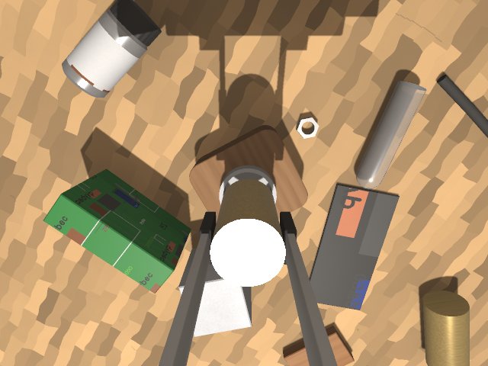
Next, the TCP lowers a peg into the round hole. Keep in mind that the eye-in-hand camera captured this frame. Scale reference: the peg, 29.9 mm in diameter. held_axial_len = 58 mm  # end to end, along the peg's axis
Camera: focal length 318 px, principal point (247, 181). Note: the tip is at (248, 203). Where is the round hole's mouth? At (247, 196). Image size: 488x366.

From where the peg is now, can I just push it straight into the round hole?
Yes. It's lined up and straight, so guide it straight in.
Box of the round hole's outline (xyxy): [223, 172, 272, 219]
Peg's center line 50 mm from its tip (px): (247, 244)
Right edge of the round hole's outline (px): (272, 196)
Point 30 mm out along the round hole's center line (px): (247, 214)
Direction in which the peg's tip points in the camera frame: [0.00, -0.27, 0.96]
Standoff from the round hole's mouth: 13.9 mm
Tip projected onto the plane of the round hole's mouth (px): (248, 196)
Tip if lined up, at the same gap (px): (247, 204)
